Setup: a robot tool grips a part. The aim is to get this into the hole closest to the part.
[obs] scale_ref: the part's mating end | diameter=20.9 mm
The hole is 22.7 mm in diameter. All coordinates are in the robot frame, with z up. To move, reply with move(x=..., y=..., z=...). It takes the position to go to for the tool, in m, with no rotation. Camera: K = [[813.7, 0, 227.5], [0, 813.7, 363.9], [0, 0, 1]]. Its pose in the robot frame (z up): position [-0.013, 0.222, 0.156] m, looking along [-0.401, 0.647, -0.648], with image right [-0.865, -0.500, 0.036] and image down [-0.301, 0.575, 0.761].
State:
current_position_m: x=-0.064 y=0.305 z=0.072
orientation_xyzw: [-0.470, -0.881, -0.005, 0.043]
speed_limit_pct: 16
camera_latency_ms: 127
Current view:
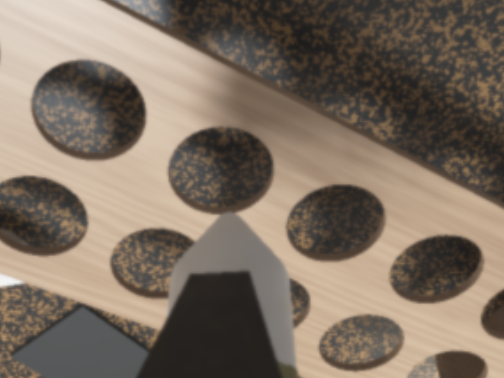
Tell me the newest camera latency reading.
127 ms
